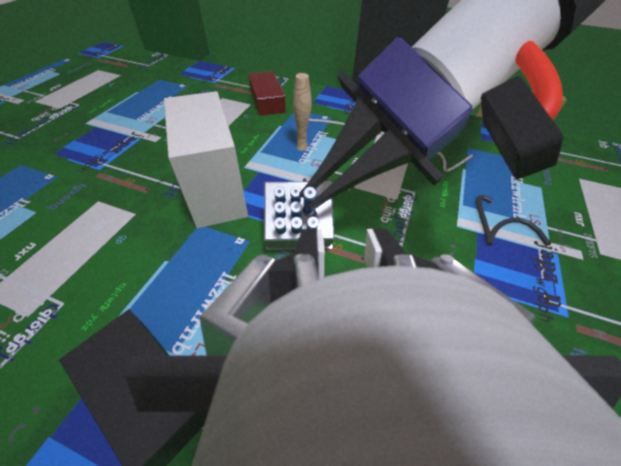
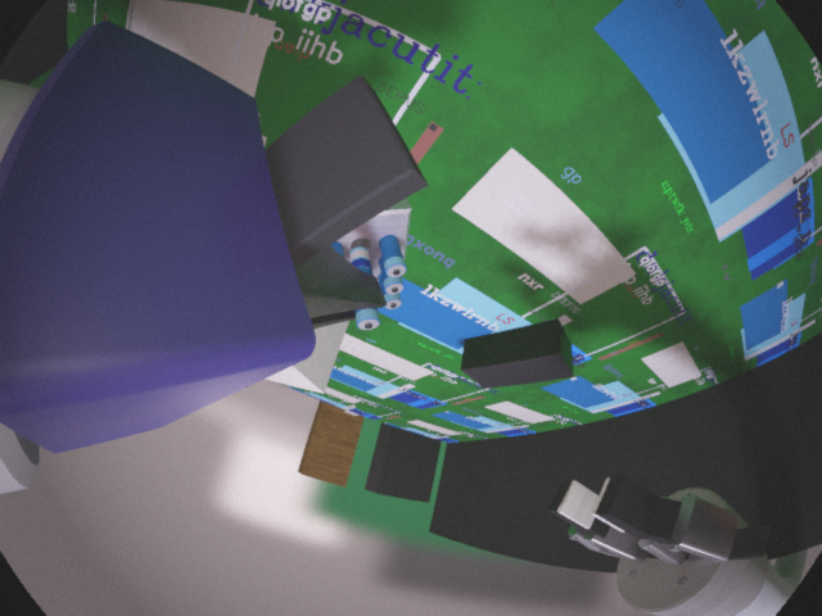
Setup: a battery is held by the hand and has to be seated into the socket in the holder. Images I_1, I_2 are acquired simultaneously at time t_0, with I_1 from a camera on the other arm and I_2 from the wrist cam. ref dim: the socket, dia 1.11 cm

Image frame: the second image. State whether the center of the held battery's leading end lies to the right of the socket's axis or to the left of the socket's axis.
Left
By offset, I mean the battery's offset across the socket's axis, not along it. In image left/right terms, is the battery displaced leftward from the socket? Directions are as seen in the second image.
Yes
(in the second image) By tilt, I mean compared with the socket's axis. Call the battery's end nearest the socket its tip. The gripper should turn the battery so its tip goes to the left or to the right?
So the tip goes to the left.
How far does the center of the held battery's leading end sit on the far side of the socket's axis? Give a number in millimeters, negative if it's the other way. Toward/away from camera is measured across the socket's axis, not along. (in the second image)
+3
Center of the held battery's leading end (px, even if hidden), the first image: [308, 211]
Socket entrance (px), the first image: [311, 213]
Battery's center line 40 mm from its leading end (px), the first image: [309, 194]
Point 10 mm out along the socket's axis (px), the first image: [312, 210]
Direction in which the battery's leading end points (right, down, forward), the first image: [-0.04, 0.29, 0.96]
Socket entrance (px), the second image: [361, 245]
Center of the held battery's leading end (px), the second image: [359, 253]
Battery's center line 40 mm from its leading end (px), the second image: [367, 317]
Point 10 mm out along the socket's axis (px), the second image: [363, 258]
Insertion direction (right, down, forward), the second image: [-0.23, -0.83, 0.51]
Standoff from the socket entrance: 3 mm
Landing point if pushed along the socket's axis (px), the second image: [358, 250]
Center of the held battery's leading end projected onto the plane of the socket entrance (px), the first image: [308, 212]
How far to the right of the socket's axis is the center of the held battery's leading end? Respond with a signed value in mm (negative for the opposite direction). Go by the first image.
-4
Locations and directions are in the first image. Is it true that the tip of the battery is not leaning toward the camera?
No
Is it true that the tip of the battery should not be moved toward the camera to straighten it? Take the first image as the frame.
Yes
